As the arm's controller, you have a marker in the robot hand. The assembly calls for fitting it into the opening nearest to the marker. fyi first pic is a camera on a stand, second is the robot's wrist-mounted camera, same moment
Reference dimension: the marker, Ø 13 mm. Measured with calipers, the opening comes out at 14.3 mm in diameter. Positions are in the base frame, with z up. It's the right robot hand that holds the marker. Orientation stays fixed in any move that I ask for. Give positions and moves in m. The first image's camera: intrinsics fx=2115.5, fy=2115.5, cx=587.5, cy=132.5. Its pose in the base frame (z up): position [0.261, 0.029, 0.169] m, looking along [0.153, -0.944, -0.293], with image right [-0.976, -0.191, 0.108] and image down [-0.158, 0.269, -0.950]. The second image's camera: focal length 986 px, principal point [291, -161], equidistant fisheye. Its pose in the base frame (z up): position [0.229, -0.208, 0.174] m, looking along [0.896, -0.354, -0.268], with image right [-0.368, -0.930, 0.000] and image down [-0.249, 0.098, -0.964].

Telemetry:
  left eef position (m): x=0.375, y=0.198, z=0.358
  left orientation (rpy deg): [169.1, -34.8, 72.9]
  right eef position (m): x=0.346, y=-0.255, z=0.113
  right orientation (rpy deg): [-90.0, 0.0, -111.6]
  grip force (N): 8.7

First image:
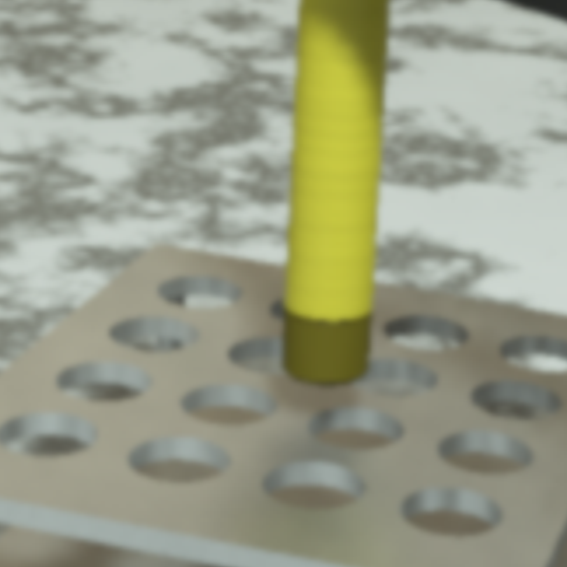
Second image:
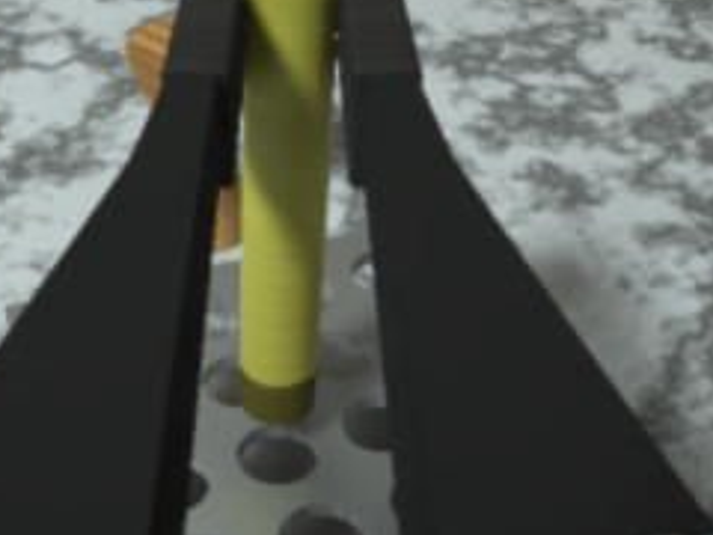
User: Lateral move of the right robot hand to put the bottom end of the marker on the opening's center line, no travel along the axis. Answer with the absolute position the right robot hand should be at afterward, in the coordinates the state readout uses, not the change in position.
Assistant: x=0.340, y=-0.253, z=0.113
